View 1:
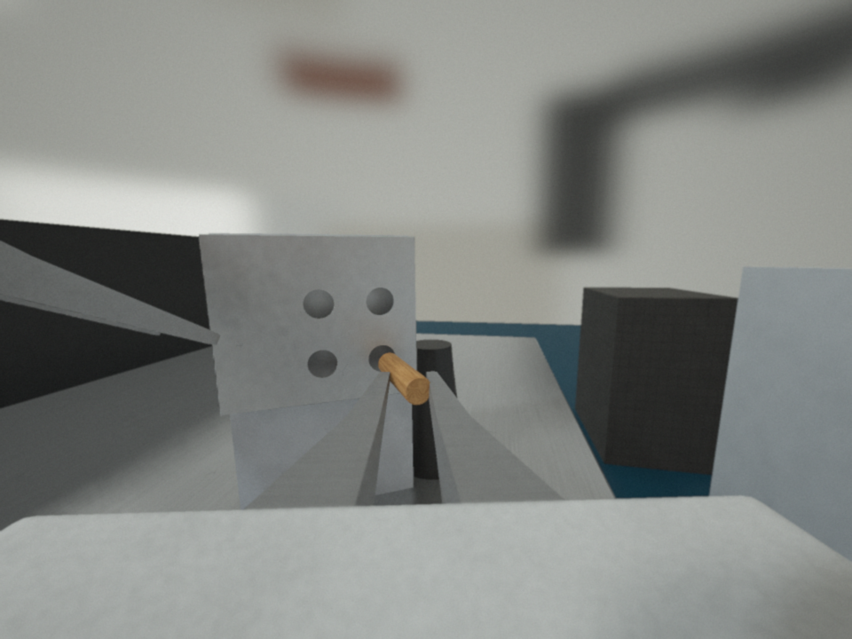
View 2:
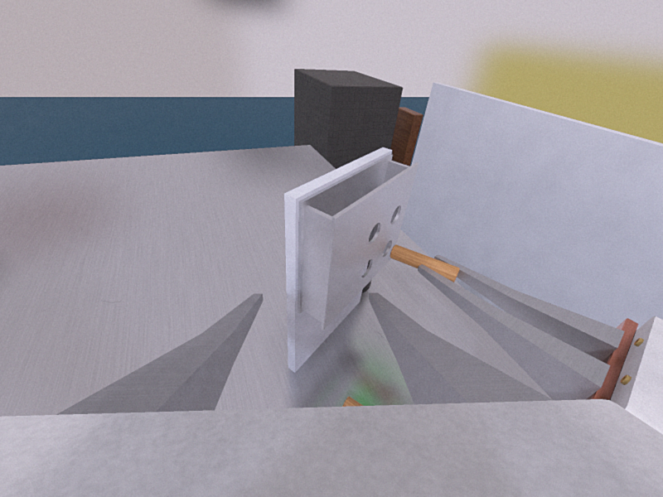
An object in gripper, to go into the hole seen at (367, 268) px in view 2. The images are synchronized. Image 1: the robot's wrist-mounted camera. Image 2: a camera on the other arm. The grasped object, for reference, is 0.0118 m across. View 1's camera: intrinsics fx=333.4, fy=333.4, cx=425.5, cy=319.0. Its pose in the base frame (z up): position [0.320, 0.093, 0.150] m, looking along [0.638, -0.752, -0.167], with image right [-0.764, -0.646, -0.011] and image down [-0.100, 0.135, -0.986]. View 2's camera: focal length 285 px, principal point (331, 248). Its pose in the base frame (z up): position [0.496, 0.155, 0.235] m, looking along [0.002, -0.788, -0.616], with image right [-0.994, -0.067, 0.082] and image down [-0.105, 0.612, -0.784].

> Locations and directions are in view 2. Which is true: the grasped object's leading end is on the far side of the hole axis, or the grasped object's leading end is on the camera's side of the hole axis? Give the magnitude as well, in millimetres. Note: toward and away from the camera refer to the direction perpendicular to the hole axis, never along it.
Far side, 27 mm
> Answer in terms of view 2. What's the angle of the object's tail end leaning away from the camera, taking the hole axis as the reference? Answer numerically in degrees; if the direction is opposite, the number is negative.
0
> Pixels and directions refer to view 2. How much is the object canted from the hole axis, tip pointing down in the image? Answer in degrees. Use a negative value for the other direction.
5
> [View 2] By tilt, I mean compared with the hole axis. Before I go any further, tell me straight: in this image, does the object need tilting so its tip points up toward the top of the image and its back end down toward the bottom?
Yes
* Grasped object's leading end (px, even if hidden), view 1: (388, 363)
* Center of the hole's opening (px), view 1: (322, 364)
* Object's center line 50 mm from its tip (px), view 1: (418, 390)
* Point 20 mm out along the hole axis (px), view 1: (322, 376)
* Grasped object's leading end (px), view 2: (392, 251)
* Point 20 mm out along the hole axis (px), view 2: (391, 281)
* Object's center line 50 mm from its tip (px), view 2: (456, 275)
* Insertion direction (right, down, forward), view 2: [-0.80, -0.42, 0.43]
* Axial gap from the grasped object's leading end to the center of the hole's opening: 4 mm
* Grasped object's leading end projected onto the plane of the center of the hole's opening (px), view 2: (388, 249)
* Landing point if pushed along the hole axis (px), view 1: (387, 361)
